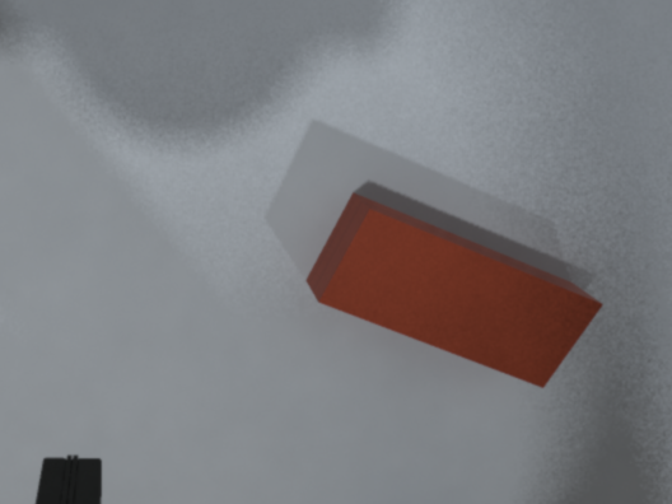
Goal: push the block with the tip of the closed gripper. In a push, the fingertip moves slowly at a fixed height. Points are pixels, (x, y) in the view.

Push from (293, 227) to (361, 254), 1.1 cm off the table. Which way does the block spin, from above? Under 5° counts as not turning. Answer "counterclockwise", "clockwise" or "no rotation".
no rotation
